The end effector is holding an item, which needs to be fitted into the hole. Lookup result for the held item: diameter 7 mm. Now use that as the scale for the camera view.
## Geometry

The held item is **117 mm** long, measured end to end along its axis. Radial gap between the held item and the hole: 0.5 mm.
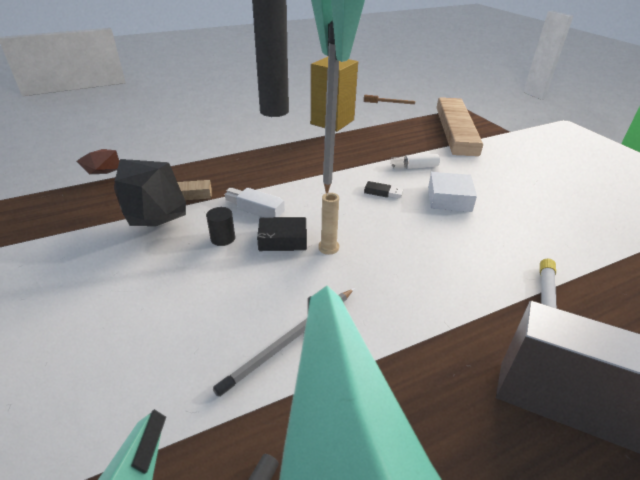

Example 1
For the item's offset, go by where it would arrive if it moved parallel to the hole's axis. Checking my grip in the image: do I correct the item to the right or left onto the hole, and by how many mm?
Right, 2.9 mm

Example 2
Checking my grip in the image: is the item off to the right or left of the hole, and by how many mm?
Left, 2.9 mm
